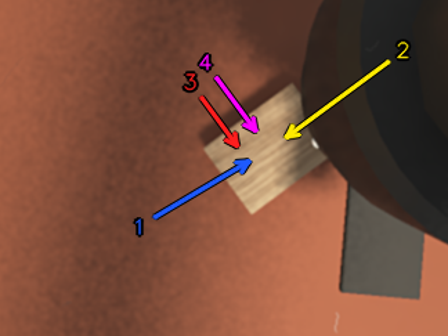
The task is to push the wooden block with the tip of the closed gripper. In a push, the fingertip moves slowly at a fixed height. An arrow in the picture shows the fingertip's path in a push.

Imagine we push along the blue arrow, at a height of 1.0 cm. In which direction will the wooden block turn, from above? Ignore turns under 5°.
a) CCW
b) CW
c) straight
c
